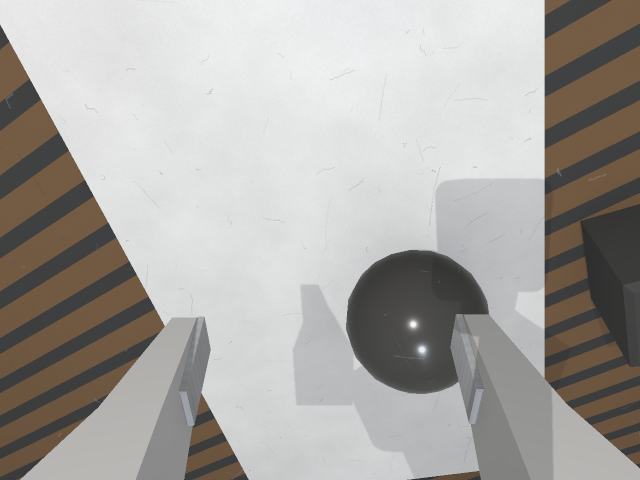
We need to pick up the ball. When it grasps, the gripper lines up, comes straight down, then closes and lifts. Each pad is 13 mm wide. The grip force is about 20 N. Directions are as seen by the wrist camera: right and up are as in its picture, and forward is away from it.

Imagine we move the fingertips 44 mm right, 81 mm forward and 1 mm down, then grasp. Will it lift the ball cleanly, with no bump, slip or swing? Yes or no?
No

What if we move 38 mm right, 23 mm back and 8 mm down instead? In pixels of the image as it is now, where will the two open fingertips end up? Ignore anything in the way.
(348, 380) and (635, 377)

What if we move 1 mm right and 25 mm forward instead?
(227, 320) and (438, 317)

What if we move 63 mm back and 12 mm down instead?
(132, 469) and (543, 467)

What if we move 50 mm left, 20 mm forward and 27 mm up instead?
(63, 237) and (278, 234)
